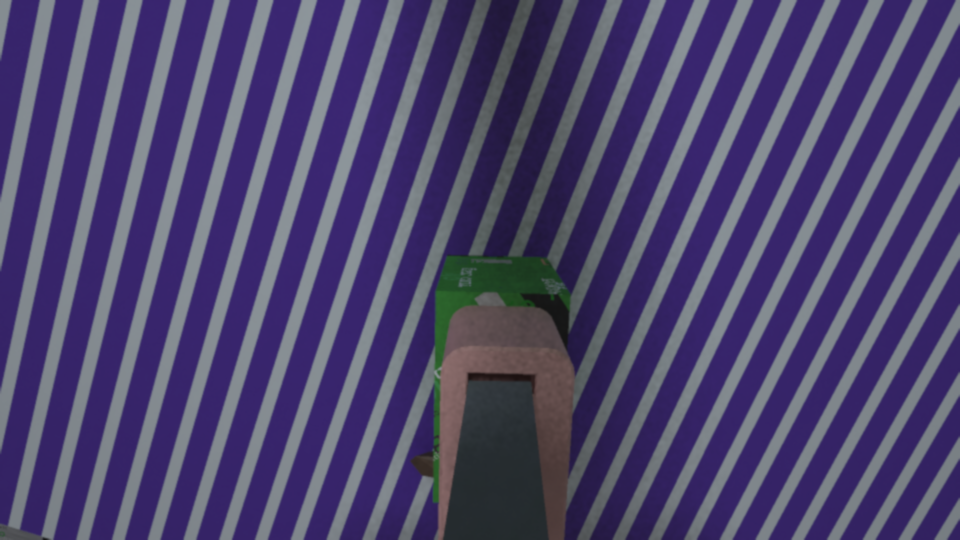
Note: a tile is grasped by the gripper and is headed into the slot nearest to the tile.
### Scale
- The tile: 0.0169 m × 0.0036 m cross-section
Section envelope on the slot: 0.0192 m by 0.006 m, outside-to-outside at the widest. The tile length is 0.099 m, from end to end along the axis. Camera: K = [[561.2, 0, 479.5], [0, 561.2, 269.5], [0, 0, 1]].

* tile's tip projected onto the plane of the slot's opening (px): (498, 377)
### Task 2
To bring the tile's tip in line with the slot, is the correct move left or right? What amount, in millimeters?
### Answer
right, 0.5 mm
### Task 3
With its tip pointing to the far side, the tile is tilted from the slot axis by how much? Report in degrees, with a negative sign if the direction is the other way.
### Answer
0.2
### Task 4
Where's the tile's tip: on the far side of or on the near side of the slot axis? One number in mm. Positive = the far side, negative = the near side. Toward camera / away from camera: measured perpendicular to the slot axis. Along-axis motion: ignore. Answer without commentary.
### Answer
-2.1
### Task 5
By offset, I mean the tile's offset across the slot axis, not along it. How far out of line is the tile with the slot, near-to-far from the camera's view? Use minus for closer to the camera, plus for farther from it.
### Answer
-2.1 mm
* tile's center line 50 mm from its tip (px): (497, 497)
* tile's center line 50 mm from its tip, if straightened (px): (509, 497)
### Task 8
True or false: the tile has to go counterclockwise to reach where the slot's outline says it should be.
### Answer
False.
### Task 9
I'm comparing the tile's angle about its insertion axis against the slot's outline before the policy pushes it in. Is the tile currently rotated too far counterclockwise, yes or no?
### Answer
Yes.
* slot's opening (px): (501, 384)
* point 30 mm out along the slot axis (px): (505, 436)
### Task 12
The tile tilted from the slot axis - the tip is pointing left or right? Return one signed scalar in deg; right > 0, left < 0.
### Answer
2.5
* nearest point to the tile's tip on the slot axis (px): (502, 394)
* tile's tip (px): (499, 387)
